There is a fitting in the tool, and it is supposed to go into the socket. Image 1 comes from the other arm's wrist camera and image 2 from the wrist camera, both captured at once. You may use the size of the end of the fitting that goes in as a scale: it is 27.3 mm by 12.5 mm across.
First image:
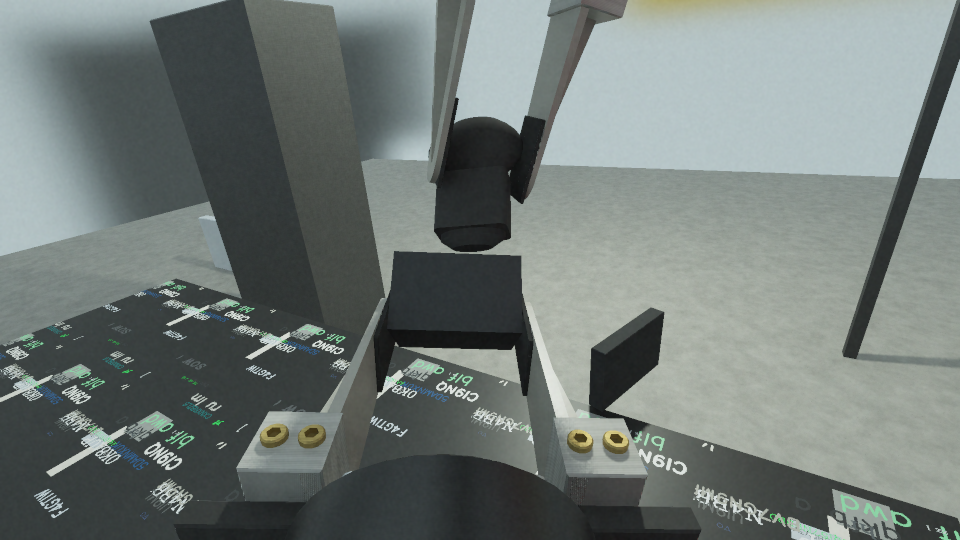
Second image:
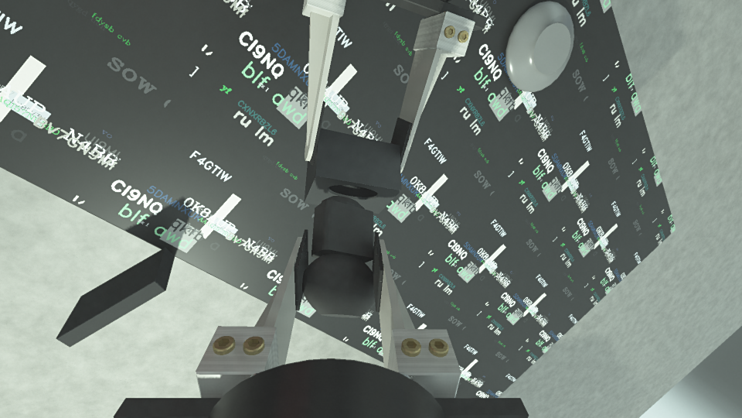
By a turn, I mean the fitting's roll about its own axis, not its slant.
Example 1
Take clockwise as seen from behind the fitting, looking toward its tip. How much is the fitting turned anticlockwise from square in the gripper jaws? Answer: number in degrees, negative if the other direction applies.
-30

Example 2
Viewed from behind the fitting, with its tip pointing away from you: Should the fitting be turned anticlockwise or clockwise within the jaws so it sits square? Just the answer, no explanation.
Anticlockwise
